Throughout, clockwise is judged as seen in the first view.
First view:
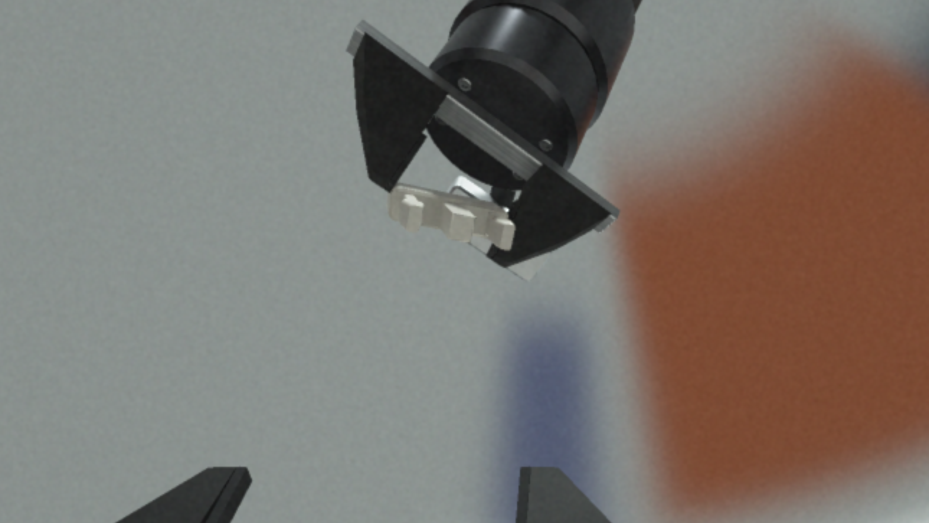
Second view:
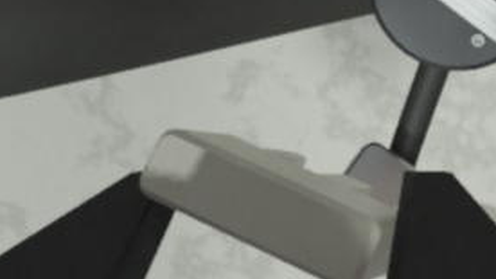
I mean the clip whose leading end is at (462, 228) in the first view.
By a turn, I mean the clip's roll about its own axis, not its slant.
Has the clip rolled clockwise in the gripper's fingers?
No
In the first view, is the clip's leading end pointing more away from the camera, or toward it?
Toward
